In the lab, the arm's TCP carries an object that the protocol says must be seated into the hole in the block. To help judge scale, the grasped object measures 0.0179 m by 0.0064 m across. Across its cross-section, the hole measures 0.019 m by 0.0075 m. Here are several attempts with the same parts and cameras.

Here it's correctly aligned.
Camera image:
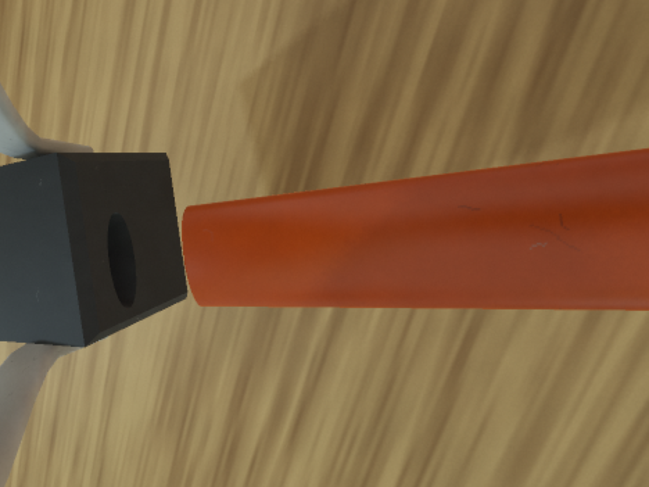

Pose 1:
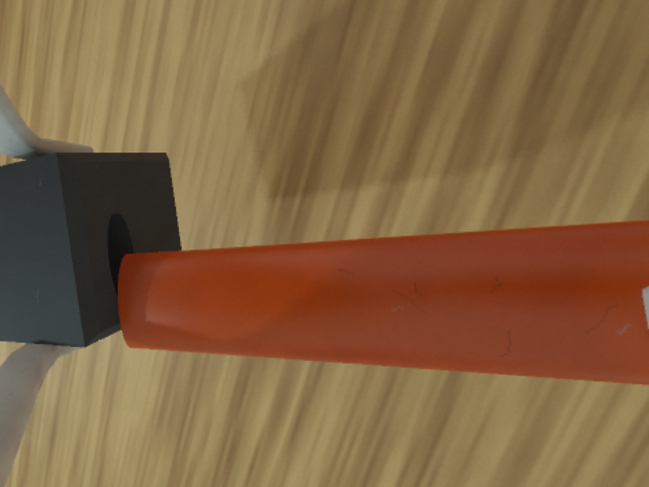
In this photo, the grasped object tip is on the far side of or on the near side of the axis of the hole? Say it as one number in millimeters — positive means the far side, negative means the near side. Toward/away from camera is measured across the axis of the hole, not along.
1.0
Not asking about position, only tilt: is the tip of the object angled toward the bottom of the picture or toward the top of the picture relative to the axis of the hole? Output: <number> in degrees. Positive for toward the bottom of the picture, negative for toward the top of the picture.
0

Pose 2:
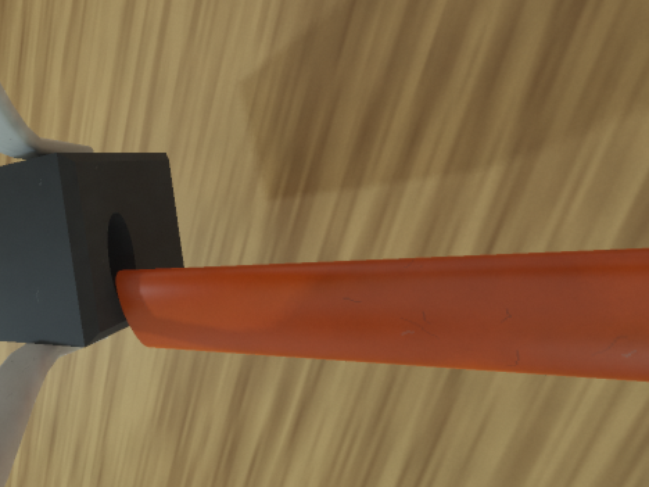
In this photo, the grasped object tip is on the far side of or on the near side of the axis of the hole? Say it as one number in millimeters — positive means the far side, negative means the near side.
2.4
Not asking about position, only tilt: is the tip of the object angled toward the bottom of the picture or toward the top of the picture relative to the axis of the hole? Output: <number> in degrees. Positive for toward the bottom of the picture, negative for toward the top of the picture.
0

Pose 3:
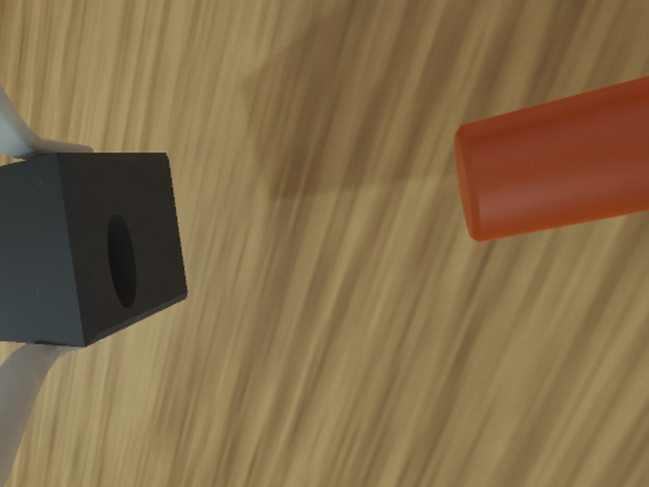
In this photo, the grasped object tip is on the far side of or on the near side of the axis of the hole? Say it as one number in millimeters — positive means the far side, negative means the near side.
-1.0
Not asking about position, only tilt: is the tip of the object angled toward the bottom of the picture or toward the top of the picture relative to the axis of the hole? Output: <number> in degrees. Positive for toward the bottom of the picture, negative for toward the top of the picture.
8

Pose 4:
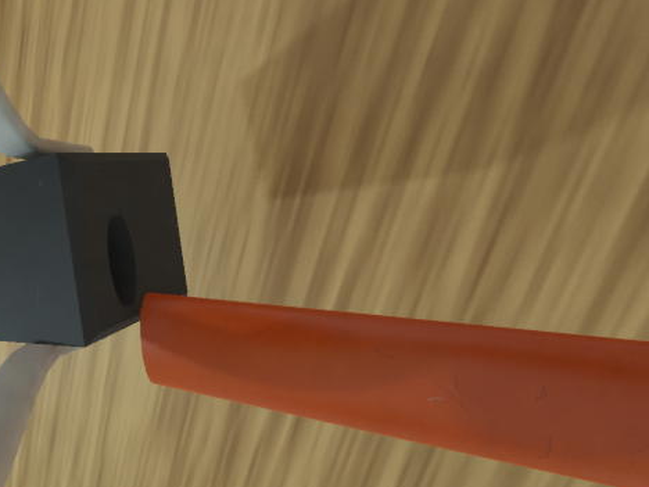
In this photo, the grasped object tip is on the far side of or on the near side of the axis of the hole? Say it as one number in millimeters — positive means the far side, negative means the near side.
4.5
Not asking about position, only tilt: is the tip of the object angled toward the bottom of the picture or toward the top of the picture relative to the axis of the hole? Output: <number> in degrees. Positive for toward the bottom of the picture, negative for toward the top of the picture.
-5

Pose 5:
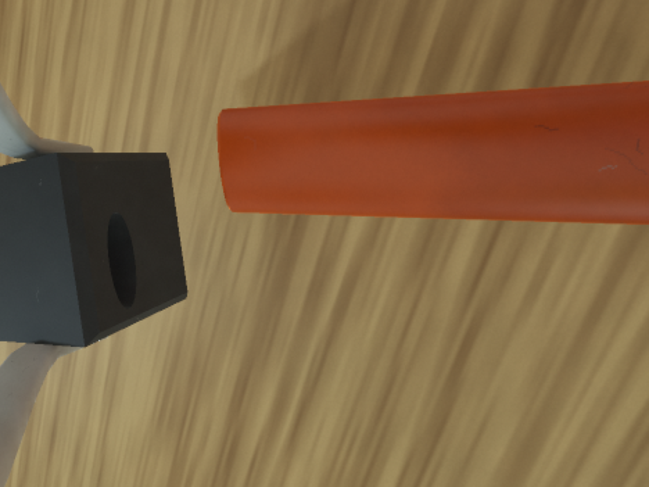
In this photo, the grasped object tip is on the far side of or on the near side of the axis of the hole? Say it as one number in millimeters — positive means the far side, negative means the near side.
0.0
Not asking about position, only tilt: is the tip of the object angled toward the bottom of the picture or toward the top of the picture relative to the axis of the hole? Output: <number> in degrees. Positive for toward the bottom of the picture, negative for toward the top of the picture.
-8

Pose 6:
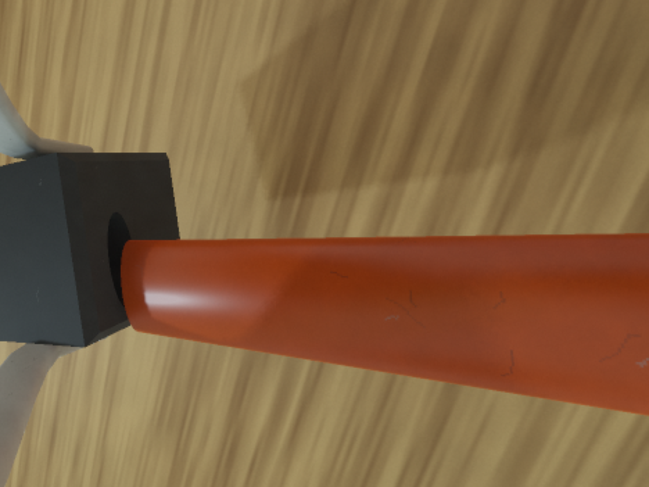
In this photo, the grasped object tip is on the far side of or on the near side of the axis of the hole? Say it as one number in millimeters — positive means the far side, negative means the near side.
1.1
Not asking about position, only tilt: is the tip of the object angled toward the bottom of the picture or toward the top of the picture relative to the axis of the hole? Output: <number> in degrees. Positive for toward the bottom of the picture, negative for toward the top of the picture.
-3

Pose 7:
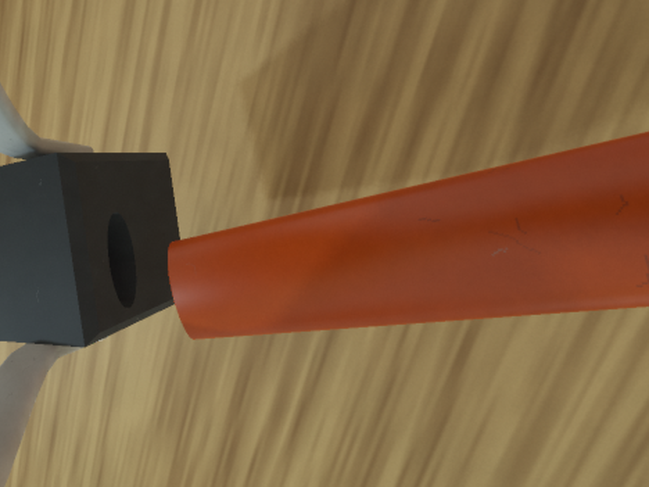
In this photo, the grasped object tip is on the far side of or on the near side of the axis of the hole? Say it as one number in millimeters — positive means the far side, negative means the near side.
1.0
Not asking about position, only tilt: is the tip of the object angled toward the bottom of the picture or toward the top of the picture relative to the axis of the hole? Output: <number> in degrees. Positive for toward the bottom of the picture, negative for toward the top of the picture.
6
